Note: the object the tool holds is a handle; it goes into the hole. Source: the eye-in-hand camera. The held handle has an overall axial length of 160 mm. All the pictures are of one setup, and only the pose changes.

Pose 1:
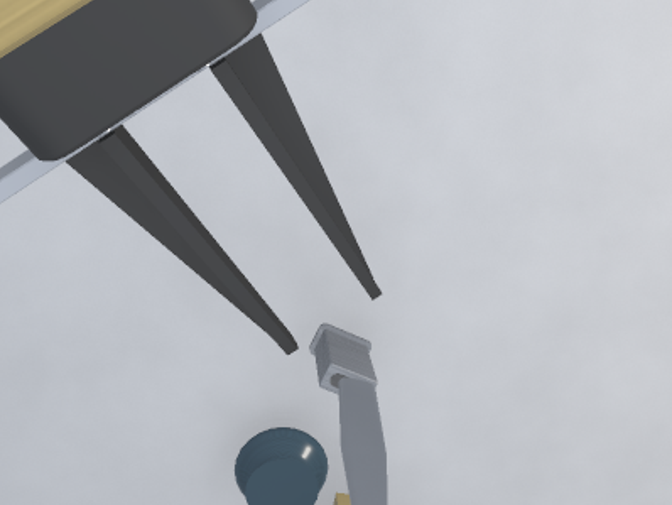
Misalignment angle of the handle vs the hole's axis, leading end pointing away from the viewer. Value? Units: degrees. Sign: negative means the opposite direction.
6.0
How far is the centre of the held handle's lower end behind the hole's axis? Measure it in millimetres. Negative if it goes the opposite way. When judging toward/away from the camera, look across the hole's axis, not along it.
-3.6

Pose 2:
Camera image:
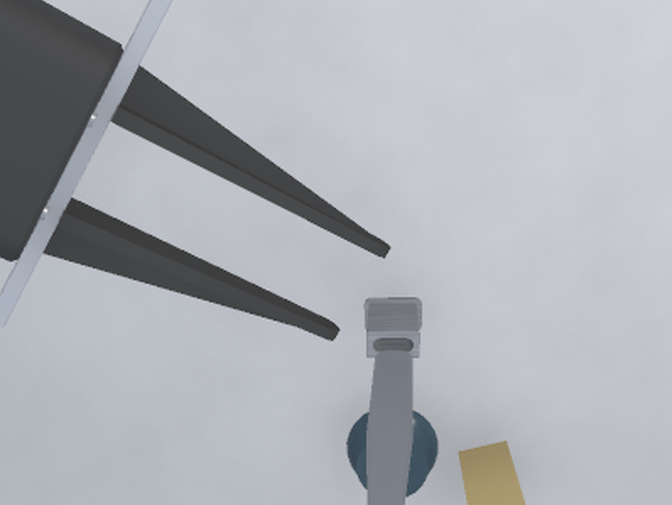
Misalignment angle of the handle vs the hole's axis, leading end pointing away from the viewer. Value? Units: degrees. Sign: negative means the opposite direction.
-2.9
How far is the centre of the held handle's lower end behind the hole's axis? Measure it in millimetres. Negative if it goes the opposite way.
-0.2

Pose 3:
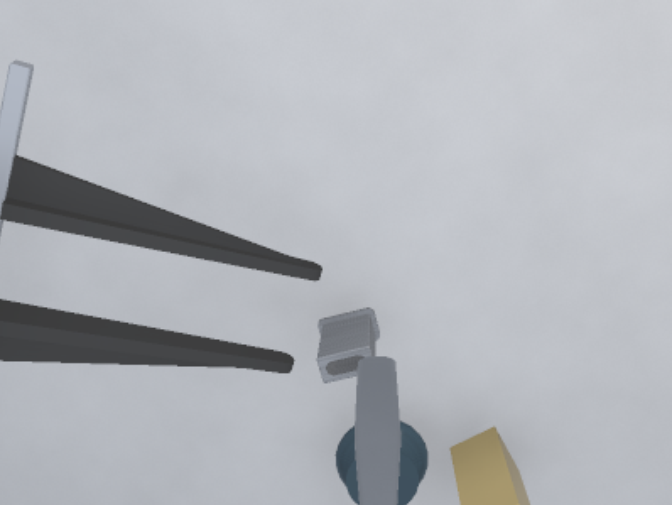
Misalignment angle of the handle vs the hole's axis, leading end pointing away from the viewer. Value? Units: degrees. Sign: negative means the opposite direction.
0.0
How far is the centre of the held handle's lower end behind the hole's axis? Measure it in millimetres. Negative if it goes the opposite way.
-3.9

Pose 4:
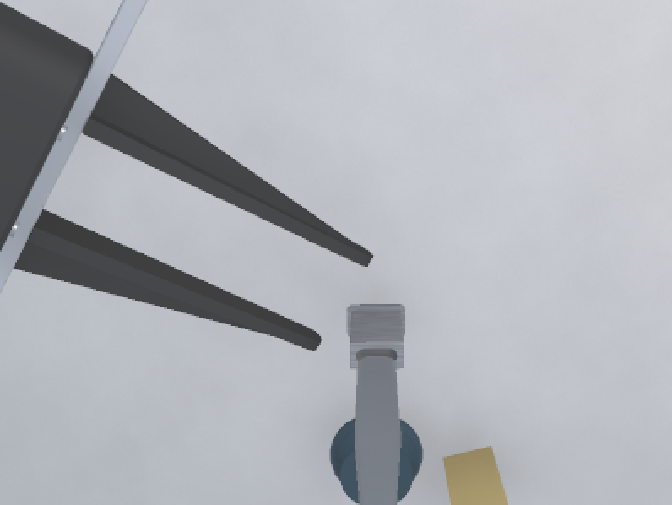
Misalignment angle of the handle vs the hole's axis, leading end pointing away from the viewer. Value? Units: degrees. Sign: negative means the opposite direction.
0.0
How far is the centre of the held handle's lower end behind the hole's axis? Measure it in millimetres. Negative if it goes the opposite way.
0.0

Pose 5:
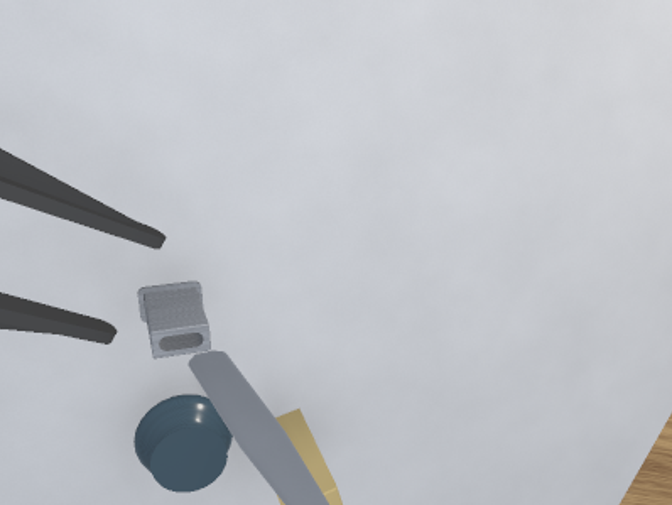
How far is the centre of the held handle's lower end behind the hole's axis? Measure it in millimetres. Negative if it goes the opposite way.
3.8
